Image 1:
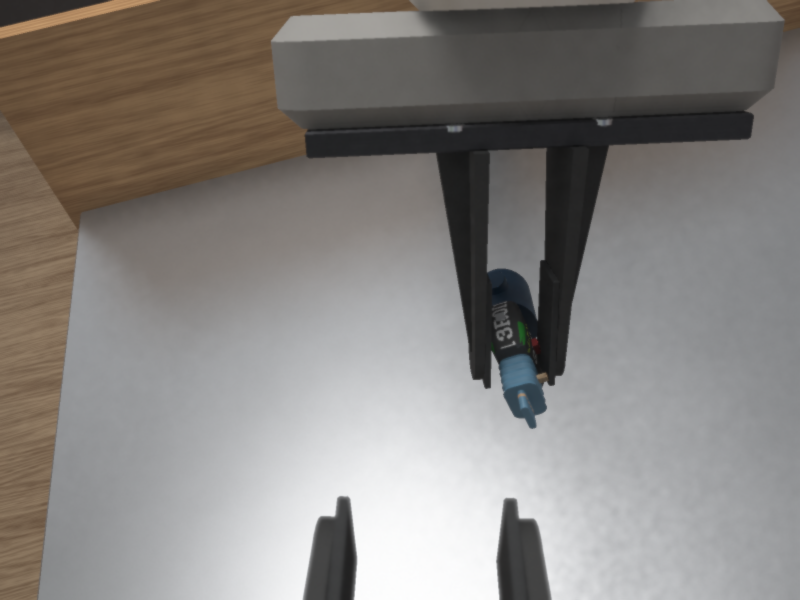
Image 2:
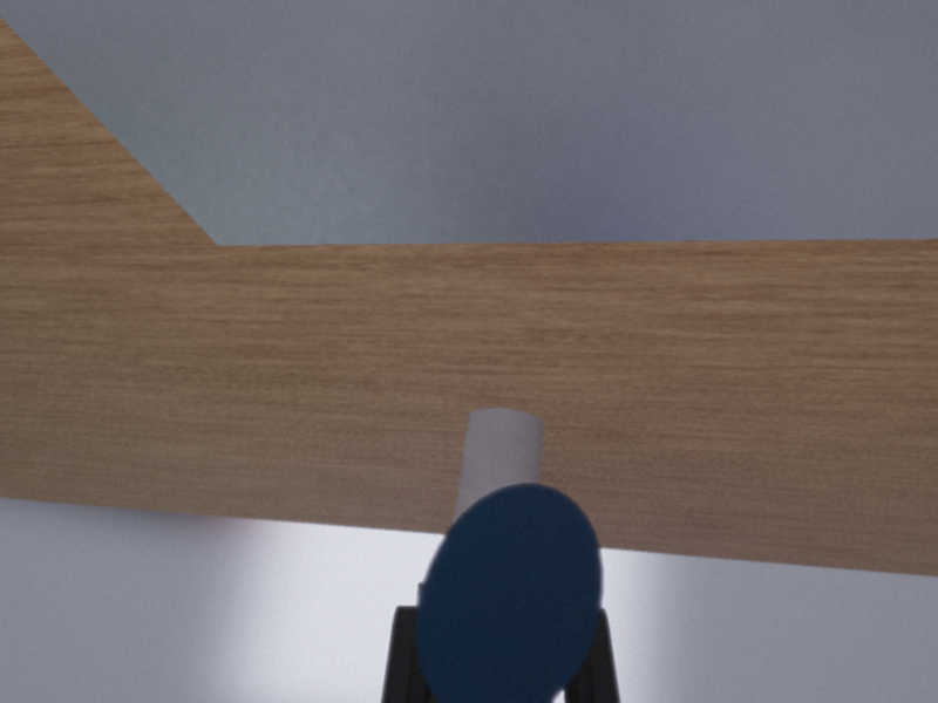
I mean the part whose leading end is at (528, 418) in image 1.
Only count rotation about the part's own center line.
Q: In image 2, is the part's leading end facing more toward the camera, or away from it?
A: away
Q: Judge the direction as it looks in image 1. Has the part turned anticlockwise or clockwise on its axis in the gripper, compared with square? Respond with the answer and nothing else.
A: anticlockwise
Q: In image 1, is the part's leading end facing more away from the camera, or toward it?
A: toward
